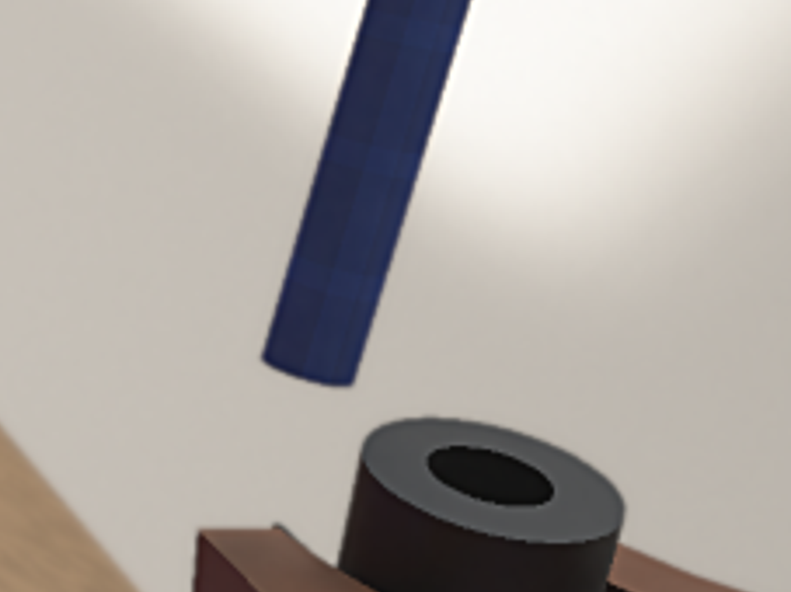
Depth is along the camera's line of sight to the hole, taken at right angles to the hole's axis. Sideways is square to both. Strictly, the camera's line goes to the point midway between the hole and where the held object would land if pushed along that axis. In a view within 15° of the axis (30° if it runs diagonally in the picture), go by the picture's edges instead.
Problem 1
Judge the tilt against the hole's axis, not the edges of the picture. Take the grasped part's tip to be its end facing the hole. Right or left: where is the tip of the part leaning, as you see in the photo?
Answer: left
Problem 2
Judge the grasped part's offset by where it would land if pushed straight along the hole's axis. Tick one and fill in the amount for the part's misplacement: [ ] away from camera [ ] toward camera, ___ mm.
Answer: Away from camera, 6 mm
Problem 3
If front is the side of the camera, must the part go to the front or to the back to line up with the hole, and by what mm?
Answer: To the front, 6 mm.
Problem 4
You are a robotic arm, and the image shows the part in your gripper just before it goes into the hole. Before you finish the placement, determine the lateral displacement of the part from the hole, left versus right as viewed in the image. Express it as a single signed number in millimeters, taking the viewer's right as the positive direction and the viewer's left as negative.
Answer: -13 mm
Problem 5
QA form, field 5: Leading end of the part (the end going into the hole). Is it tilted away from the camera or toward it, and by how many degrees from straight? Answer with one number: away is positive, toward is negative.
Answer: -12°
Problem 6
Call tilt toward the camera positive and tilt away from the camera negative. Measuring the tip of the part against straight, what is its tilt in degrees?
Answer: +12°
